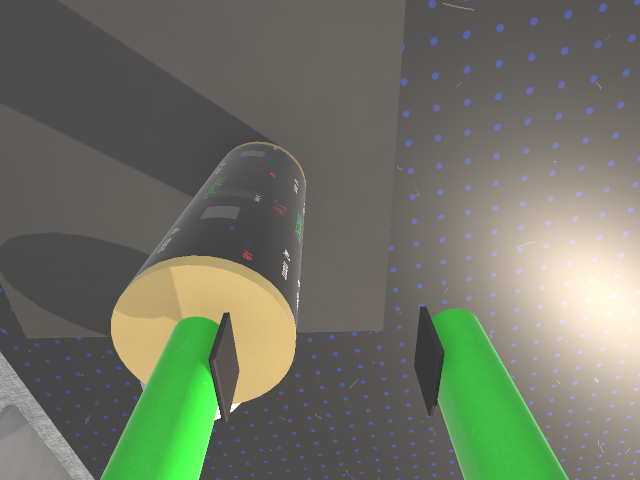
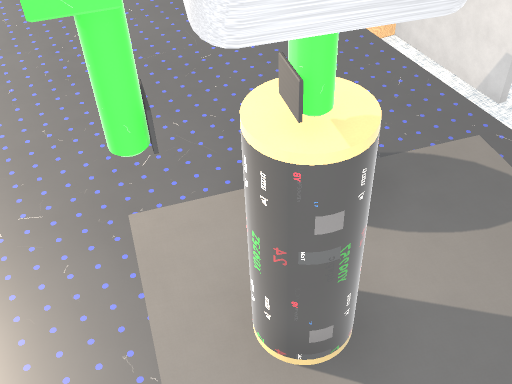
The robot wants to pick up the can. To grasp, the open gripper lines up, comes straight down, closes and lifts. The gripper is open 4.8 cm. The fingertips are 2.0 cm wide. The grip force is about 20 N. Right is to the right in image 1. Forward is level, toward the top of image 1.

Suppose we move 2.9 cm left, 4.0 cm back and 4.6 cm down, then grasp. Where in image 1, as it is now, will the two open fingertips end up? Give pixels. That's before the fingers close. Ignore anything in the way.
[194, 339] and [310, 335]

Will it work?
No

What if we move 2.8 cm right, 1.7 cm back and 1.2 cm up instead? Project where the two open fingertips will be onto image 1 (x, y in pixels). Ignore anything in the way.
[342, 425] and [530, 419]

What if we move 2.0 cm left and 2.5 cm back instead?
[175, 408] and [338, 404]
